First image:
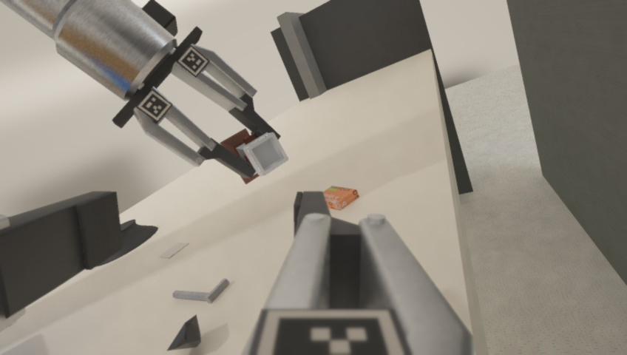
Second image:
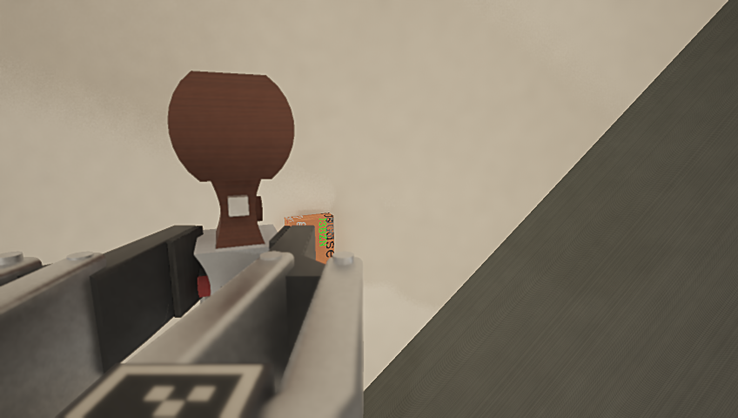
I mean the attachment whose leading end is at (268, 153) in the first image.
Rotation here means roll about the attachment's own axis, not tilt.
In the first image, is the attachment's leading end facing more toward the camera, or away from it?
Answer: toward

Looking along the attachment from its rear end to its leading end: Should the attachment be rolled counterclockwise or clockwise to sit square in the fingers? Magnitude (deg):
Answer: 22 degrees clockwise

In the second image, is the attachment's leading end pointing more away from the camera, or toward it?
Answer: away
